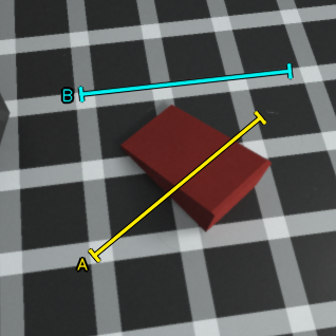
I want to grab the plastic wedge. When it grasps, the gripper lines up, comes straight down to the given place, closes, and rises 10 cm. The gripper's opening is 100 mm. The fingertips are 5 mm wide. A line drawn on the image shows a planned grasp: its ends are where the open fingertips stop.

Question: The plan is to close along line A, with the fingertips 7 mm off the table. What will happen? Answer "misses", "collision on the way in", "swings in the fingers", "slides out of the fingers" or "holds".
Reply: holds
